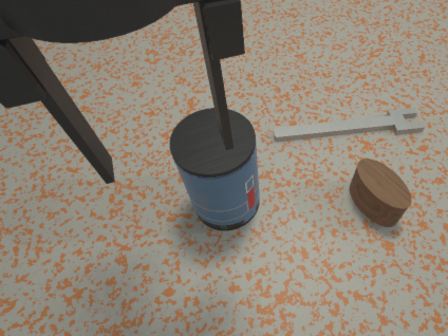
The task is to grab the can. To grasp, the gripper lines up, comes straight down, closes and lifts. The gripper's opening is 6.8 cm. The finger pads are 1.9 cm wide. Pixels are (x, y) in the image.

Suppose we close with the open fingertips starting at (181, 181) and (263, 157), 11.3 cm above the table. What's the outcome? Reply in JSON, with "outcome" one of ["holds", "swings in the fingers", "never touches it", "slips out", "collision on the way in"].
{"outcome": "never touches it"}
